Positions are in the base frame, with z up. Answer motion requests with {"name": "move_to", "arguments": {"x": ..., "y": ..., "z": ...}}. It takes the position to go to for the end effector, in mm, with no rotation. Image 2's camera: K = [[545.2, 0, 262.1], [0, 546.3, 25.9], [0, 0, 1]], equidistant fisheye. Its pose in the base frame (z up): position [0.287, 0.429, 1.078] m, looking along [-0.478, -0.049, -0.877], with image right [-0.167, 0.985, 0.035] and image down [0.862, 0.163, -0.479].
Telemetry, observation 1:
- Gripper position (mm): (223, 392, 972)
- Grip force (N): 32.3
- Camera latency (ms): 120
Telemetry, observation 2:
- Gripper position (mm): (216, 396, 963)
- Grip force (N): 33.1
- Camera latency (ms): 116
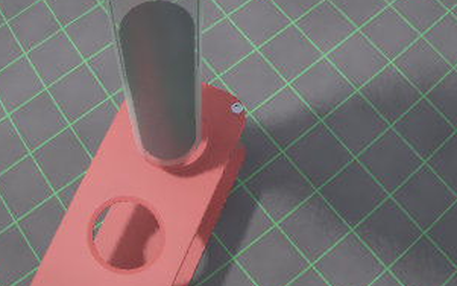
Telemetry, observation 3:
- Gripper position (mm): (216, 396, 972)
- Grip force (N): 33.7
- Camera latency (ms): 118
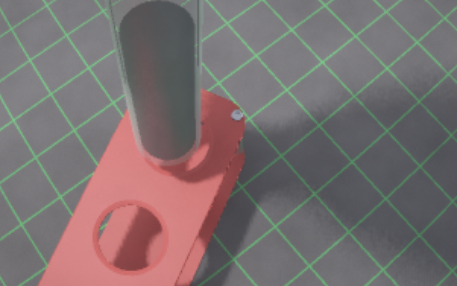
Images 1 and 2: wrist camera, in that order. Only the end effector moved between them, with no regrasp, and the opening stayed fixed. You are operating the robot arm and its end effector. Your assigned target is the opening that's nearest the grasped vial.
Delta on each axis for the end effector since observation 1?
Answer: (-7, 4, 0)
